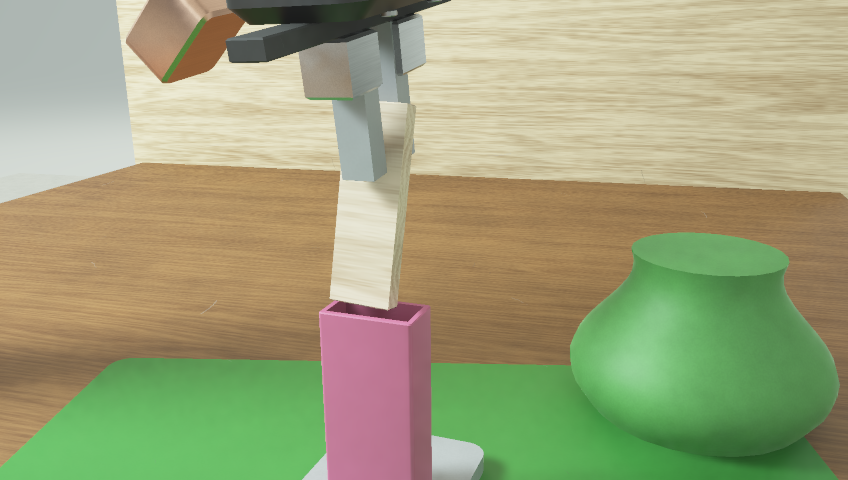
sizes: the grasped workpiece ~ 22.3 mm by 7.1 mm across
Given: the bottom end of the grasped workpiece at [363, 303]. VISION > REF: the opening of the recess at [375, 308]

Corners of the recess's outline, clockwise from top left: [326, 310], [345, 296], [423, 306], [407, 321]
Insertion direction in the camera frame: [0.01, 0.96, 0.28]
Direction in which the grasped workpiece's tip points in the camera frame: [-0.10, 0.99, 0.11]
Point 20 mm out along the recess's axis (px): [373, 252]
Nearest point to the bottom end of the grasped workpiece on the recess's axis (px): [375, 305]
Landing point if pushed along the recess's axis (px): [363, 306]
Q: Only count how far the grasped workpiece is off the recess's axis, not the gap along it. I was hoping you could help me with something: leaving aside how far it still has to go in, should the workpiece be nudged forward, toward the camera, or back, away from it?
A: forward
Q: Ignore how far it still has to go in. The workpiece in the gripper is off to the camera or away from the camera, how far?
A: Away from the camera, 2 mm.
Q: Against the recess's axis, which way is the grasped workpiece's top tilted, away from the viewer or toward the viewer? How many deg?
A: 9 deg away
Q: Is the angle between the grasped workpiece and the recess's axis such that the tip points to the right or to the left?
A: Left
